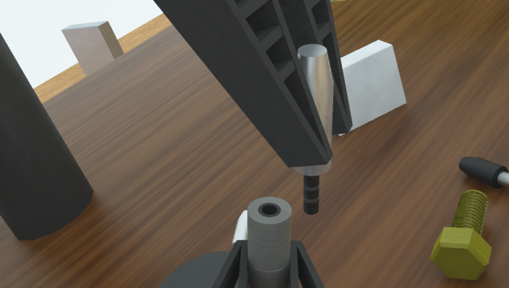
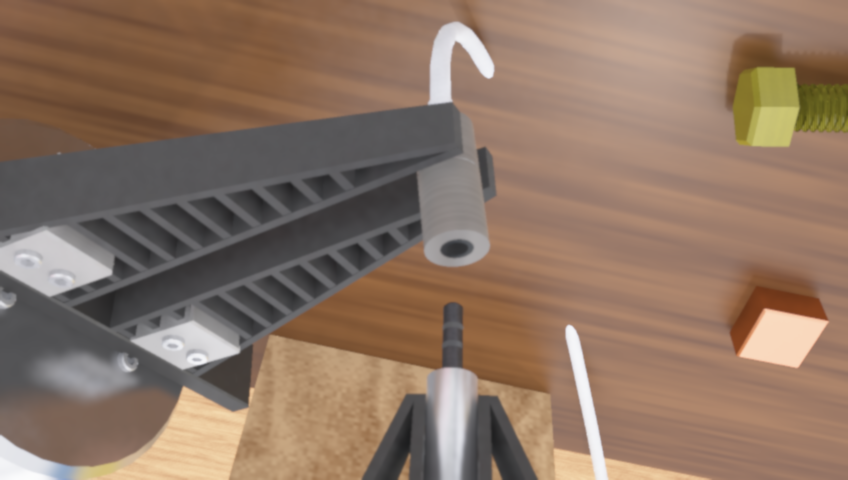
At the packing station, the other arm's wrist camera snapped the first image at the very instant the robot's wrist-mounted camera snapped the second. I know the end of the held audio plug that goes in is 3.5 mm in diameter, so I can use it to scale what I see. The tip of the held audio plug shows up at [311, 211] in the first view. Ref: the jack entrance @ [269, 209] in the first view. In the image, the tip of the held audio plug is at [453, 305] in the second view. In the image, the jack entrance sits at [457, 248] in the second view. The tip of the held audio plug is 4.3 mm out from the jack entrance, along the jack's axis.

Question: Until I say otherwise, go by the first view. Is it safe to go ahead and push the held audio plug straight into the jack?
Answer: Not yet. Swing the held audio plug's back end 3 degrees right and 6 degrees to the far side, pivoting on its tip. Shift the held audio plug 9.9 mm left and 5.4 mm to the far side. Then push it straight in.
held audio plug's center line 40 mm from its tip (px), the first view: [312, 55]
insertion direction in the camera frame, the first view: [0.01, 0.86, 0.51]
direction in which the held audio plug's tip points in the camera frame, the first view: [0.06, 0.81, 0.59]
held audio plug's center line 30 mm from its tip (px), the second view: [450, 473]
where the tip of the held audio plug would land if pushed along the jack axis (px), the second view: [451, 284]
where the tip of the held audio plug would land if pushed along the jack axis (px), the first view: [310, 225]
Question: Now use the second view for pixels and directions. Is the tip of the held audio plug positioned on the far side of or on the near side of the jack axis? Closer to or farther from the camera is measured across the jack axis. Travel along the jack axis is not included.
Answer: far side
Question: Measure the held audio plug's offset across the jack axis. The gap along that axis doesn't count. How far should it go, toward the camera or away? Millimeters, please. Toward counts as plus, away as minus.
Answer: +11.1 mm
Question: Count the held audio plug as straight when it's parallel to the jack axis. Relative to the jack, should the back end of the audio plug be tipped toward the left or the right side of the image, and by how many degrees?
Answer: Toward the right side, 6 degrees
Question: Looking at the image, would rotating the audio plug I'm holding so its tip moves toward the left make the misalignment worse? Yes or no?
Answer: No
